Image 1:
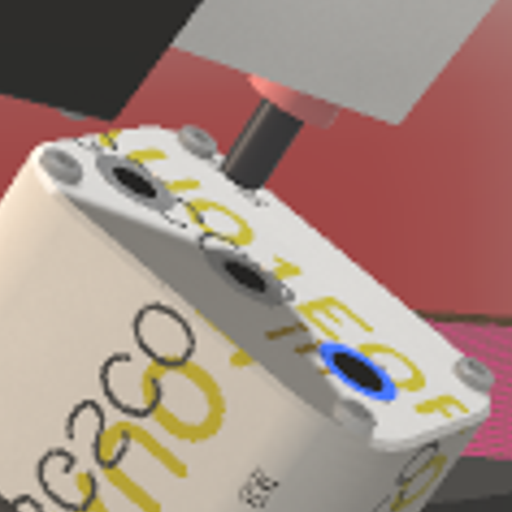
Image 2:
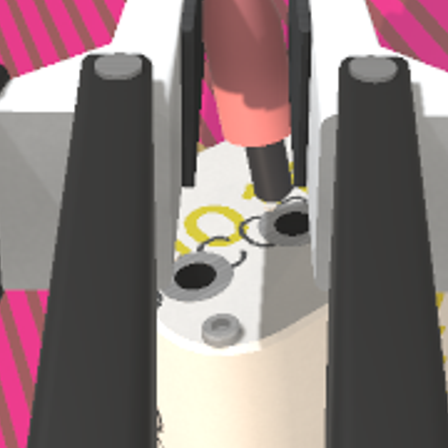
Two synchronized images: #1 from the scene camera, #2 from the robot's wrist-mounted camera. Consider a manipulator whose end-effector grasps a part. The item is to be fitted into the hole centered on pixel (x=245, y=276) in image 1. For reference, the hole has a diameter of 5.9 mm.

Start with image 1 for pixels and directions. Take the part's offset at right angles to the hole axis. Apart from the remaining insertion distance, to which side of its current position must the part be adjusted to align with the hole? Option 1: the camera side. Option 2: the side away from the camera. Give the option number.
2
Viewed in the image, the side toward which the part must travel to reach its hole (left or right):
Right
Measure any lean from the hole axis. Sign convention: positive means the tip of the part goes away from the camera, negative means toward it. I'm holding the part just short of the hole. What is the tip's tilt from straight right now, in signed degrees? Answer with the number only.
-6
